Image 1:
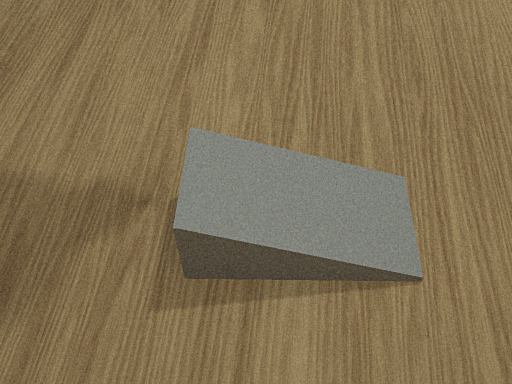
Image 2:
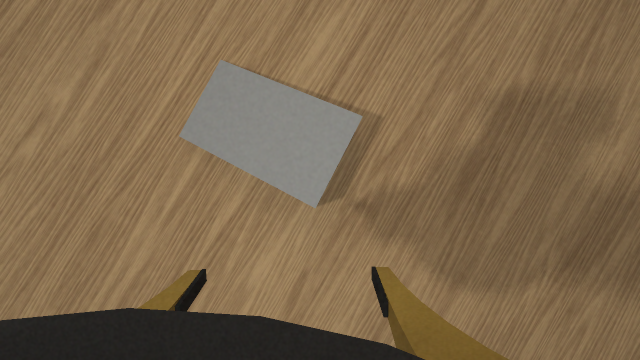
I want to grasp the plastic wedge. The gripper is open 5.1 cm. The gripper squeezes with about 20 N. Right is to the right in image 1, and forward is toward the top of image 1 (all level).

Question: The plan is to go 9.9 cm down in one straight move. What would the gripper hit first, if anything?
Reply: Nothing
